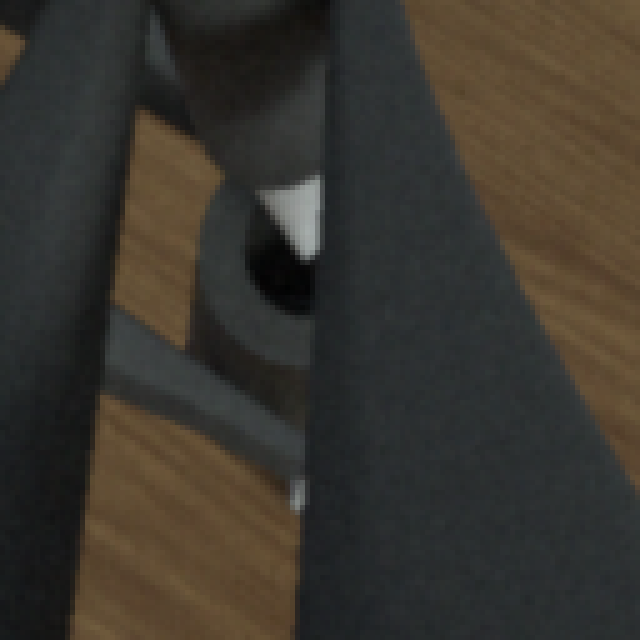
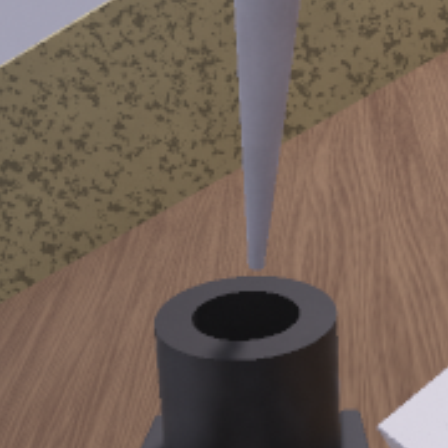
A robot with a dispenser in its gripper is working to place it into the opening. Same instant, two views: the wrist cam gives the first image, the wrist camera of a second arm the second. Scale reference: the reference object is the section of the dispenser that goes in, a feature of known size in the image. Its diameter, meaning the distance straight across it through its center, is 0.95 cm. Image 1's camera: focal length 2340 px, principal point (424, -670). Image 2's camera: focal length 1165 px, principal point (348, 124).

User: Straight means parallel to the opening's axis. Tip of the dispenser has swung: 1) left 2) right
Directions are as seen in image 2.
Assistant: 1
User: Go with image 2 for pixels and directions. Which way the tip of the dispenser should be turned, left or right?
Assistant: It should be turned to the right.
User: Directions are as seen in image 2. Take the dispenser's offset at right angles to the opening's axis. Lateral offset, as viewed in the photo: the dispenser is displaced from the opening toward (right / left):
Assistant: Right
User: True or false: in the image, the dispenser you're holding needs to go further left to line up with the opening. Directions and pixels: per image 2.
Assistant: True
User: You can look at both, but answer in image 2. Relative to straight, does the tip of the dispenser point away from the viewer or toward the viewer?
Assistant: away
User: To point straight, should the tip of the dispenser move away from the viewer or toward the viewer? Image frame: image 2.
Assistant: toward
